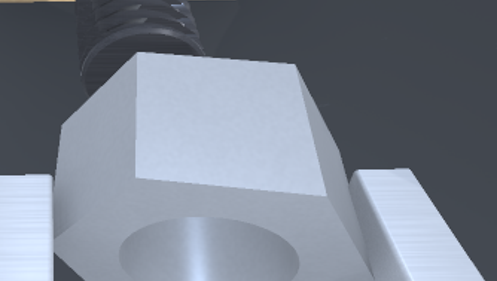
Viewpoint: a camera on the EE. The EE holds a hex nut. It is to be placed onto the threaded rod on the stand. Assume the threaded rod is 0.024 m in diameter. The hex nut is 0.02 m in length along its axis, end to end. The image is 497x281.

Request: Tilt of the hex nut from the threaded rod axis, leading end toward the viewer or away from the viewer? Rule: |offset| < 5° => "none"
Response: none

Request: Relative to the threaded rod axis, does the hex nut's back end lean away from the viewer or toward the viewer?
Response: Away

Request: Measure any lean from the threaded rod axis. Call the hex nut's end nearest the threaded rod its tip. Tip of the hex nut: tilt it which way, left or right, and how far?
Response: 9° to the left

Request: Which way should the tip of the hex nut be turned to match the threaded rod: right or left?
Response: Left

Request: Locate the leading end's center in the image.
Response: (197, 135)

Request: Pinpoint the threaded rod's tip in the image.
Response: (144, 78)

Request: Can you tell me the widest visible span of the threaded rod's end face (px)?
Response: 120

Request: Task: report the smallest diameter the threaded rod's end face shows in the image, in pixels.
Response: 86

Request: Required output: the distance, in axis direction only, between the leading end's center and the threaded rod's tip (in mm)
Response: 13

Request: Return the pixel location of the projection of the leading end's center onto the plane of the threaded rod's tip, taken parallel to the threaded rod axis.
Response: (182, 76)

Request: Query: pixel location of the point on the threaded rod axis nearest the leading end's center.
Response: (155, 138)

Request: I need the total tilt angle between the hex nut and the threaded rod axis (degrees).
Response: 9
